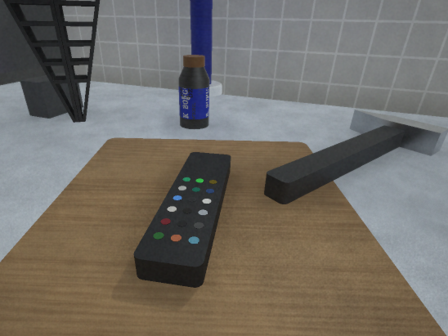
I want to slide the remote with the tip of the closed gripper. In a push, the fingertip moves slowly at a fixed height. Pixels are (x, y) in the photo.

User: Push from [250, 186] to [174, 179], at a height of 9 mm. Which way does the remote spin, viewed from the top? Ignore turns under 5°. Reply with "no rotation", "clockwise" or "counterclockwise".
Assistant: counterclockwise
